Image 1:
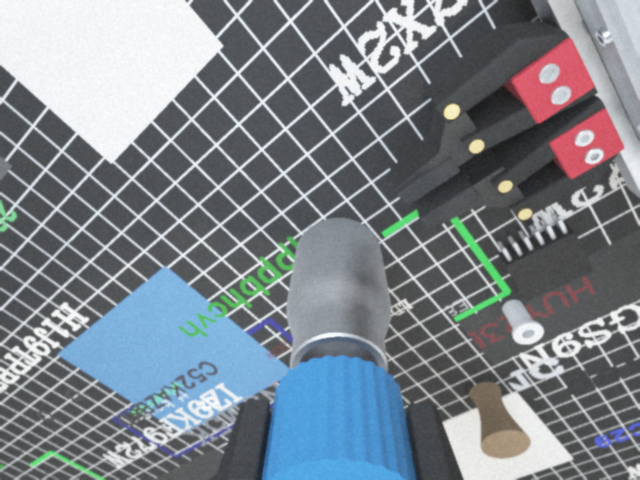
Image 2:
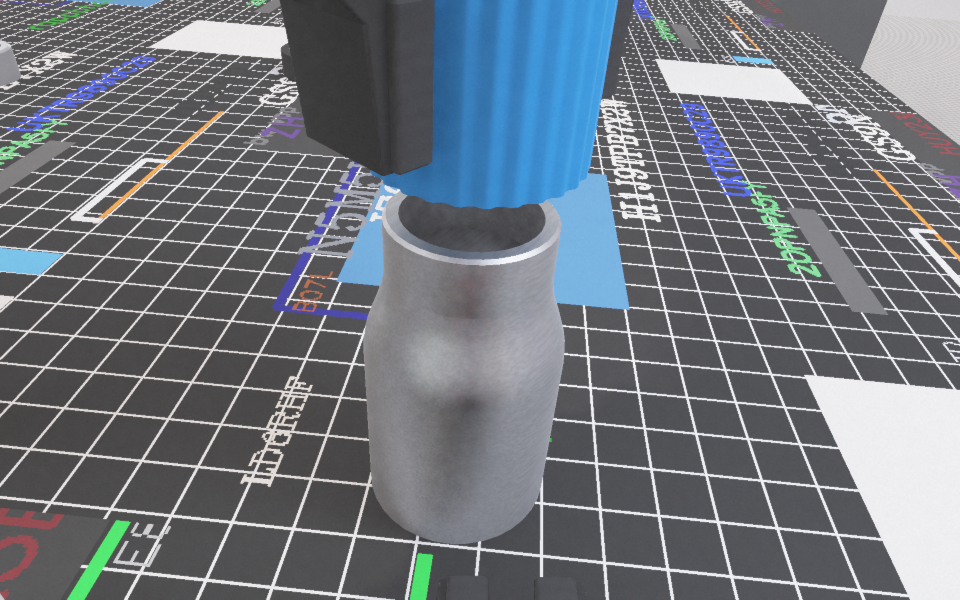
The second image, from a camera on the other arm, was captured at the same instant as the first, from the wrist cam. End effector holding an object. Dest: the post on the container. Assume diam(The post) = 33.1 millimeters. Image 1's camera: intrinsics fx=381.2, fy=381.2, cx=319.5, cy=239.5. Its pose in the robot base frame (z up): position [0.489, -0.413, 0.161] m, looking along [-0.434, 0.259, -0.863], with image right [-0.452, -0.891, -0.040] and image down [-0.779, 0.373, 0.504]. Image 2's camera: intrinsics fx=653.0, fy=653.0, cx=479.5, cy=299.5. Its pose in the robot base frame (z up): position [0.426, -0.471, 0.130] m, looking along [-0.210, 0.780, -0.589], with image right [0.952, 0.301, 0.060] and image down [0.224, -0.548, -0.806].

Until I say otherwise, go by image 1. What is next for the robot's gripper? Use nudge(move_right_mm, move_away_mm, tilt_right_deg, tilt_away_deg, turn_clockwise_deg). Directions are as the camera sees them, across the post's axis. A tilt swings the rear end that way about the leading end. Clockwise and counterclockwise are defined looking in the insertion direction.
nudge(0.2, 0.1, 0, 0, 0)
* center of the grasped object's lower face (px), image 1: (337, 400)
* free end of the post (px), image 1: (338, 370)
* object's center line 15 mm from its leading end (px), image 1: (338, 447)
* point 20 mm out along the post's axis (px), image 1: (338, 425)
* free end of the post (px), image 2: (472, 212)
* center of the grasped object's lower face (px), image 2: (477, 154)
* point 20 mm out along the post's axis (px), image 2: (478, 106)
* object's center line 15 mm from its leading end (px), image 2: (481, 66)
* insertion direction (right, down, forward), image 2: [-0.06, 0.81, 0.59]
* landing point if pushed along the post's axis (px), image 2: (473, 212)
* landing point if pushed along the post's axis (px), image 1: (337, 370)
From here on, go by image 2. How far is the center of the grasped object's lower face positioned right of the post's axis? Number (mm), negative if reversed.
0.2
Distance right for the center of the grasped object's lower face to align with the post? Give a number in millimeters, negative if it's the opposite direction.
-0.2
